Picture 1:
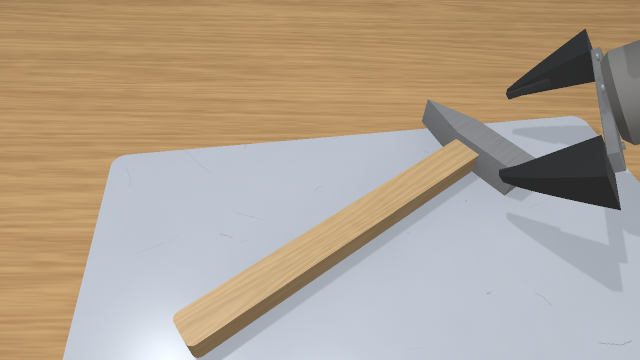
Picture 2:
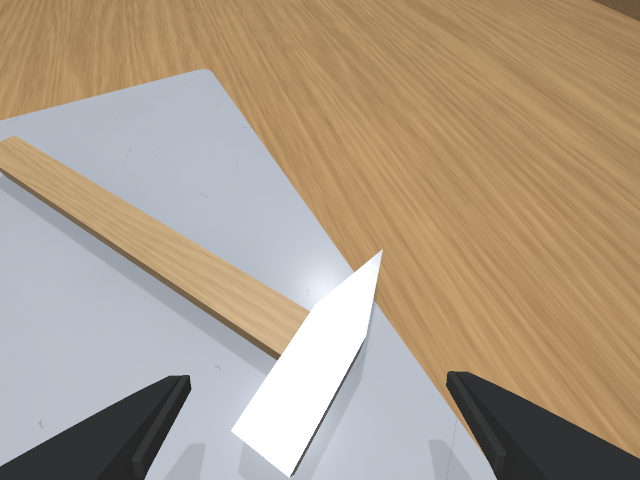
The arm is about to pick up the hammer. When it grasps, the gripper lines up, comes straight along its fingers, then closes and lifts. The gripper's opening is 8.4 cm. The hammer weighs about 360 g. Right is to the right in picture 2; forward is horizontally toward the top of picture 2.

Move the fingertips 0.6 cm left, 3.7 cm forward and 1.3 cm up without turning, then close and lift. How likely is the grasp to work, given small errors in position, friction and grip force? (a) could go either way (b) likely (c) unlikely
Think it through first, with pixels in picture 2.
Open fingertips: (186, 264) and (418, 262)
Their height above the table: 4.6 cm
Way in: clear.
Between the pads: nothing. They close 2.6 cm to the side of it.
Answer: c
